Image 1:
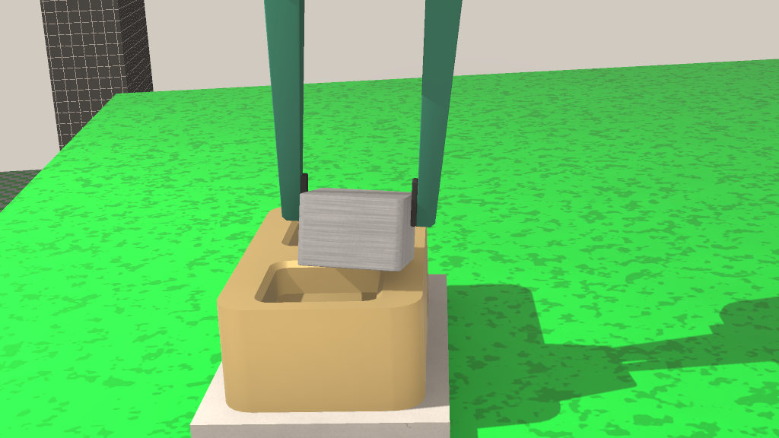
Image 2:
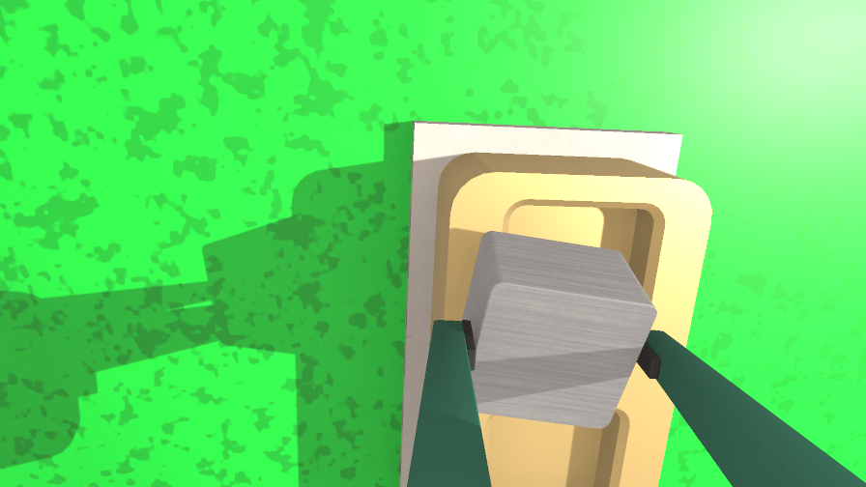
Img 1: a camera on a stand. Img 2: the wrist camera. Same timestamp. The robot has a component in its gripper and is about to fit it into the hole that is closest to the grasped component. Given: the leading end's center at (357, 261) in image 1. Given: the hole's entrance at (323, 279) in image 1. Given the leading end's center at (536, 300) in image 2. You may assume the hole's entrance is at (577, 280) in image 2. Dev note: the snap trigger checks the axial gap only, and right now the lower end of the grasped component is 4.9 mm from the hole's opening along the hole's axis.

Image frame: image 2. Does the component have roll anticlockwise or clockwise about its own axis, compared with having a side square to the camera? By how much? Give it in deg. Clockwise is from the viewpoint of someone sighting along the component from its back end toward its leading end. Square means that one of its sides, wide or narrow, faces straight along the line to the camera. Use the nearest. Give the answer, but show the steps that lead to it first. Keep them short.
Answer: Across its leading end, its midline runs from (468, 290) to (602, 310)
Square to the camera, that would run from (470, 318) to (605, 282)
So it's rolled about 28° clockwise
So: 28° clockwise

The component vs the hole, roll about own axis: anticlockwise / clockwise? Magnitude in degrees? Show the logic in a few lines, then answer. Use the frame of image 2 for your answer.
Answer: Across its leading end, its midline runs from (468, 290) to (602, 310)
Matched to the hole, that would run from (467, 297) to (604, 303)
So it's rolled about 7° clockwise
So: 7° clockwise

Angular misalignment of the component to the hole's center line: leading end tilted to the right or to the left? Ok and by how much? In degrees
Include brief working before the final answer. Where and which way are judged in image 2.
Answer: Leading end at (536, 300)
20 mm back along its center line: (551, 352)
If it were straight, that would be at (560, 337)
The difference has a component of 7.1 px to the left
At about 4.62 px/mm, that's 7.1 / 4.62 = 1.5 mm
Its back end leans asin(1.5 / 20) = 4° that way, so its leading end points to the right
So: 4° right

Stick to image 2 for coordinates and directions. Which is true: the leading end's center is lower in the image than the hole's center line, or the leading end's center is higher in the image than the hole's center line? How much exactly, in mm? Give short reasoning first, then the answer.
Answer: Leading end at (536, 300), hole at (577, 280)
Gap along the axis ≈ 4.9 mm
Pushed straight in, it lands at (531, 293)
Its miss has a component of 11.8 px toward the bottom of the picture
Scale that way ≈ 3.68 px/mm
Offset = 11.8 / 3.68 = 3.2 mm
So: 3.2 mm lower

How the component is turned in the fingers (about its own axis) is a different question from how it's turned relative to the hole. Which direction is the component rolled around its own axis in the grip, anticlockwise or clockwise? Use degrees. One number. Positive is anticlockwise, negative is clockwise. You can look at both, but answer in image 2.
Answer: -7

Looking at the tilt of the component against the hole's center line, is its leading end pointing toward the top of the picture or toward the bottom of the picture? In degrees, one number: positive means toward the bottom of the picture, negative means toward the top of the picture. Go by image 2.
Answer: -11
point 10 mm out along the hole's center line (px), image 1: (321, 251)
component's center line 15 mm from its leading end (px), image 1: (359, 217)
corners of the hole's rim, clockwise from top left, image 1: (276, 262), (381, 260), (374, 298), (258, 300)
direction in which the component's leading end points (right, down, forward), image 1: [-0.04, 0.99, 0.10]
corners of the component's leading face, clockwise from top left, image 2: (483, 228), (625, 251), (582, 363), (455, 345)
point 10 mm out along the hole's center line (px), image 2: (591, 295)
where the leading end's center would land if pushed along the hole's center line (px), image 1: (358, 275)

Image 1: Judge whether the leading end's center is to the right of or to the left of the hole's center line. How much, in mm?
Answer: 12.0 mm right

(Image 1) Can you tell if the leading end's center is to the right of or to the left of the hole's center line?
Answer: right
